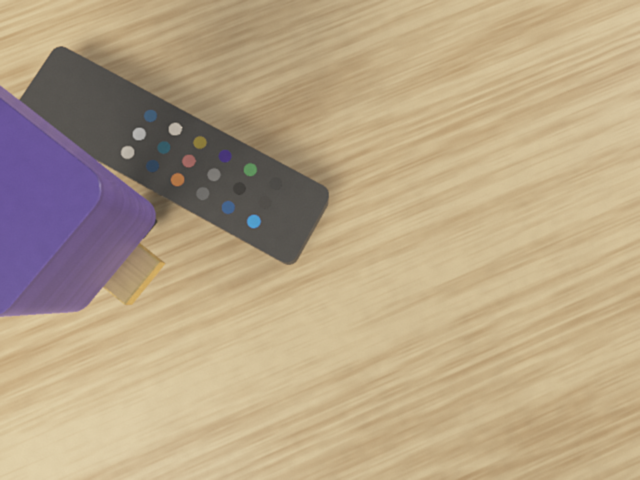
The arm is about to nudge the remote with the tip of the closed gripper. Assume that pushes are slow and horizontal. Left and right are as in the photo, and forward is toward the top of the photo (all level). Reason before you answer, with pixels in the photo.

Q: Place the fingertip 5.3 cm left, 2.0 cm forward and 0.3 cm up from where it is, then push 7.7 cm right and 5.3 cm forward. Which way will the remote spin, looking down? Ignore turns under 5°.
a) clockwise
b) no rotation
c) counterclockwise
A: Center of mass: (175, 156)
Path: (43, 184) to (186, 94)
Looking along the push, its line passes 2.6 cm left of the center of mass.
Pushing on the left turns it clockwise.
Answer: a
